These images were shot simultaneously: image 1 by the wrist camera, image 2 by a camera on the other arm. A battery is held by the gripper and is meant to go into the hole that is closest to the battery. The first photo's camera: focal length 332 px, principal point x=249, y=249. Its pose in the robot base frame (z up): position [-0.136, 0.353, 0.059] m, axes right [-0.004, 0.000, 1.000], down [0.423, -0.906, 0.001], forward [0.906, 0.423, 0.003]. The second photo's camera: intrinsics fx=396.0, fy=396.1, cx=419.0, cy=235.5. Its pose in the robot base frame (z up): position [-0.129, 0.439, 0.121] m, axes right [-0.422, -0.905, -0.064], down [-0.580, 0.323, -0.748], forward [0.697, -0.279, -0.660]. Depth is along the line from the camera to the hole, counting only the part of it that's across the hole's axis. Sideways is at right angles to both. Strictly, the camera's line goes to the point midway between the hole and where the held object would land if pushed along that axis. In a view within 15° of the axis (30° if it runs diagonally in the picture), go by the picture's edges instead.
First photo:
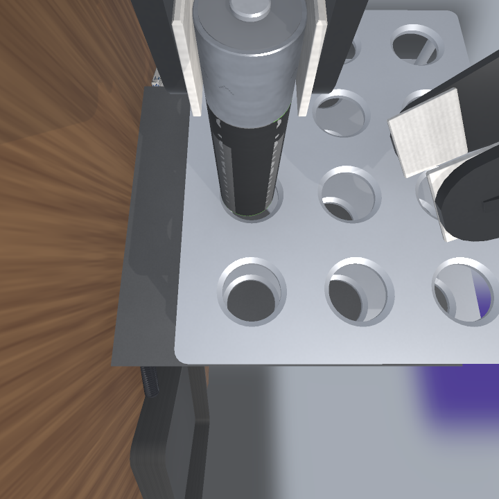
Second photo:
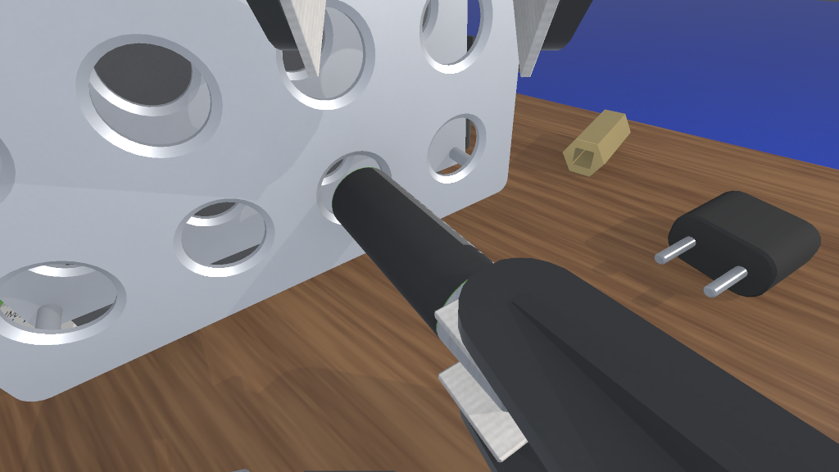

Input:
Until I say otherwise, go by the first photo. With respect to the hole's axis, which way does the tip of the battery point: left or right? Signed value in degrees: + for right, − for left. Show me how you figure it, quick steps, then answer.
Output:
Tip at x=247, y=191
50 mm back along its center line: x=249, y=81
If it were straight, that would be at x=246, y=75
The difference has a component of 2.3 px right
At about 4.97 px/mm, that's 2.3 / 4.97 = 0.5 mm
Its back end leans asin(0.5 / 50) = 1° that way, so its tip points left
=> -1
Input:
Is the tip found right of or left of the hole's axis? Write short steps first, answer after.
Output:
Tip at x=247, y=191, hole at x=251, y=193
Gap along the axis ≈ 2.4 mm
Pushed straight in, it lands at x=247, y=195
Its miss has a component of 4.2 px left
Scale that way ≈ 2.84 px/mm
Offset = 4.2 / 2.84 = 1.5 mm
=> left
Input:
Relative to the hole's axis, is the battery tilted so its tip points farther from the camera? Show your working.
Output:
If it were straight, the battery would be seen about 28° from end-on
It's seen about 26° from end-on
Its back end leans 28 - 26 = 2° closer to the camera, so its tip points farther from the camera
=> yes
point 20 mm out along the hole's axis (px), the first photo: x=252, y=162
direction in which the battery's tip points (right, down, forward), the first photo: [-0.01, 0.28, 0.96]
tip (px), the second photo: x=362, y=197
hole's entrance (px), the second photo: x=355, y=189
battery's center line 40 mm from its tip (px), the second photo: x=451, y=284
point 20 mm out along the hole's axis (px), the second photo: x=391, y=227
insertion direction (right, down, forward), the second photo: [-0.53, -0.53, 0.66]
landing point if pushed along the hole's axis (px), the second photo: x=358, y=193
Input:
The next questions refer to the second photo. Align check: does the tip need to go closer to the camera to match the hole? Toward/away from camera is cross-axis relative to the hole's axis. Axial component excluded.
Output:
yes
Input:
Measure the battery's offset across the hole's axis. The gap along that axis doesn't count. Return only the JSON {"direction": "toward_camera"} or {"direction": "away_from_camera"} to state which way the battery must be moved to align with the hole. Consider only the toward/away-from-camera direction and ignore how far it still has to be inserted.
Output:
{"direction": "toward_camera"}
